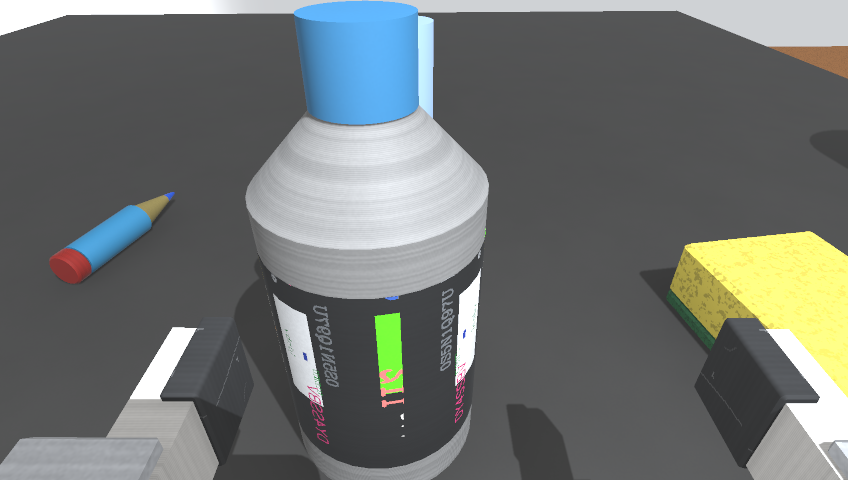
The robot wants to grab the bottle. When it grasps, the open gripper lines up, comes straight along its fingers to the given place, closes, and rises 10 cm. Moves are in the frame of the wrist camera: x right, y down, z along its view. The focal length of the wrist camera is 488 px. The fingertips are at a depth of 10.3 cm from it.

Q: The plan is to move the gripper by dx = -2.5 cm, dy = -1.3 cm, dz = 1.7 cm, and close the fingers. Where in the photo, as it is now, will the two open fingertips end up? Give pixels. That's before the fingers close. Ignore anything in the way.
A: [169, 285] and [566, 286]

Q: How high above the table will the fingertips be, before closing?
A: 8.8 cm

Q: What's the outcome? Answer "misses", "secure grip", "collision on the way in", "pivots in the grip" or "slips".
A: slips

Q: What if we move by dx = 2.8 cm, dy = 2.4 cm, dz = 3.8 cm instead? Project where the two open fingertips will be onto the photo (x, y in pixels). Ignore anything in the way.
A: [390, 405] and [728, 406]

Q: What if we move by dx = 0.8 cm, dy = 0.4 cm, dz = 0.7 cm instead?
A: [291, 364] and [722, 365]

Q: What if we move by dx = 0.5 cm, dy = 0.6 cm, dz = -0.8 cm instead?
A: [257, 393] and [757, 394]

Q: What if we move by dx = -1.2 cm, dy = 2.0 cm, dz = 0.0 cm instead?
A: [186, 445] and [648, 447]

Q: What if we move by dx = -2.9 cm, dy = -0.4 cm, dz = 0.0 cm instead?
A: [109, 331] and [570, 332]

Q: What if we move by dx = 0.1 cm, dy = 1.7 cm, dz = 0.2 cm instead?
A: [255, 426] and [707, 428]
